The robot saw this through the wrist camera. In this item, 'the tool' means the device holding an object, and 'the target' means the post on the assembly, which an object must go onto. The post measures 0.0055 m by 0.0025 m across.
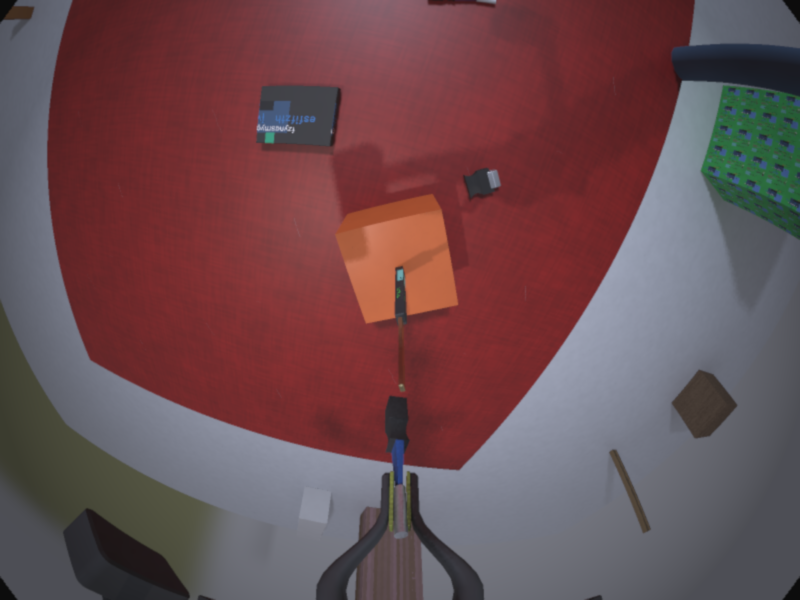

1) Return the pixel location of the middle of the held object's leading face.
[395, 404]
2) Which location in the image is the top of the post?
[401, 388]
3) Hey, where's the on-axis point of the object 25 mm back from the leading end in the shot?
[397, 443]
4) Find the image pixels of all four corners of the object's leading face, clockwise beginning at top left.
[389, 394], [407, 397], [401, 413], [384, 411]
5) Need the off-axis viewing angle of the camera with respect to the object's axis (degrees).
45.0 deg
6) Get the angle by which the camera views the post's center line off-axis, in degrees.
47.7 deg
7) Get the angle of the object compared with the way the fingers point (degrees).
4.8 deg
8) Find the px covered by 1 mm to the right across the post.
1.9
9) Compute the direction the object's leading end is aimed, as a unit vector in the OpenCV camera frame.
[-0.04, -0.43, 0.90]
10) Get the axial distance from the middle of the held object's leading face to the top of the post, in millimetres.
9 mm
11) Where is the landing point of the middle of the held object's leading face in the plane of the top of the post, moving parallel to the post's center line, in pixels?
[395, 391]
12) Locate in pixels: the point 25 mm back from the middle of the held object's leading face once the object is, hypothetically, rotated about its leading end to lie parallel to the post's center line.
[395, 446]
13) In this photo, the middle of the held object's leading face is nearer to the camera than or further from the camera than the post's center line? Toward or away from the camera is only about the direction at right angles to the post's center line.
Further
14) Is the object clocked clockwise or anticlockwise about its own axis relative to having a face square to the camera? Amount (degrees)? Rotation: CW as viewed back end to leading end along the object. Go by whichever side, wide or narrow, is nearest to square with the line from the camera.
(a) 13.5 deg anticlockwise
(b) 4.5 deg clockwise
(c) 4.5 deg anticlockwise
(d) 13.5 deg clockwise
d
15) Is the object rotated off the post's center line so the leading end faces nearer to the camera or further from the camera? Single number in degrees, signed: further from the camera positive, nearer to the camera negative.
5.6
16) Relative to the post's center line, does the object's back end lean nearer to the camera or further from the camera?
Nearer
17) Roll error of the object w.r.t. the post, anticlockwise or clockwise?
Clockwise
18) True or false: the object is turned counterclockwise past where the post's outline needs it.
False
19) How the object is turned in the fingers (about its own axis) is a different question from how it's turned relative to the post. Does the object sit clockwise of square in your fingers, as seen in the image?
Yes
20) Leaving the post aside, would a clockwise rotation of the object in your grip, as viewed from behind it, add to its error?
Yes
